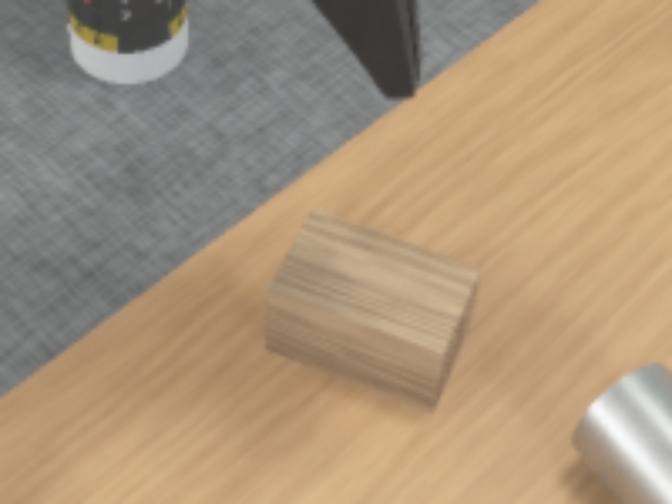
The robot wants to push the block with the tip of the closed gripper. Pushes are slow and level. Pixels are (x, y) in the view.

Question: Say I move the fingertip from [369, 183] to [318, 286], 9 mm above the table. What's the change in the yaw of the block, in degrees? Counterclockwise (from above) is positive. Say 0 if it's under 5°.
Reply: 31
